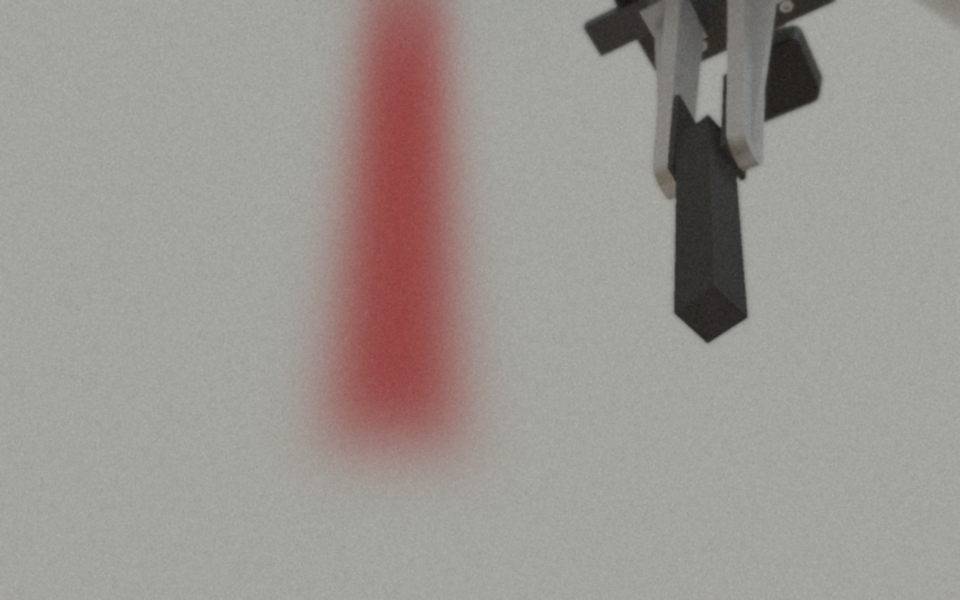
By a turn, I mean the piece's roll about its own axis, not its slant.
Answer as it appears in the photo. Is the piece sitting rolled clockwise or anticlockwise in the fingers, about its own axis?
Anticlockwise
